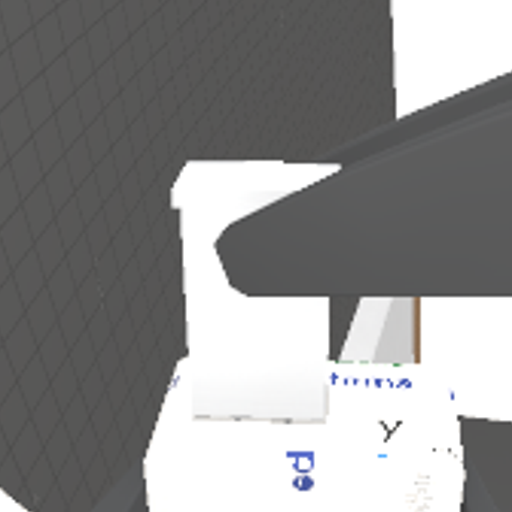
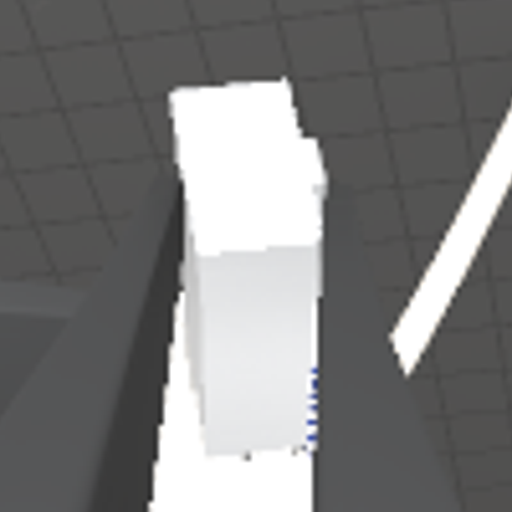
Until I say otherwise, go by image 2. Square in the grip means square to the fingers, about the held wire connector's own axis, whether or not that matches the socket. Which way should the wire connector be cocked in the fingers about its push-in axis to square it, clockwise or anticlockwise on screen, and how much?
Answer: clockwise, 11°
